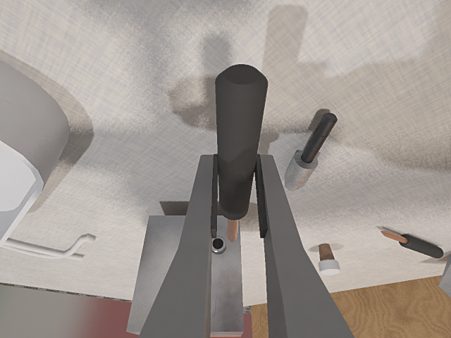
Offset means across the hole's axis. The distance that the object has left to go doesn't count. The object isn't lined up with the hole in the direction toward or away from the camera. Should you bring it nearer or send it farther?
Farther
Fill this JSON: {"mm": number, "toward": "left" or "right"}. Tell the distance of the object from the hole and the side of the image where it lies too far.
{"mm": 8, "toward": "right"}
